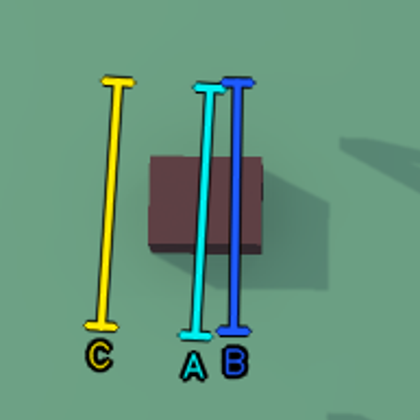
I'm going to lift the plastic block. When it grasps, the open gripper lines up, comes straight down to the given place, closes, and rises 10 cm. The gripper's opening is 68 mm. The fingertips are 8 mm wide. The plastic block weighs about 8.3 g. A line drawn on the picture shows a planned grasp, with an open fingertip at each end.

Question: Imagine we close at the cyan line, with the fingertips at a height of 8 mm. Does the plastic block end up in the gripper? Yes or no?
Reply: Yes
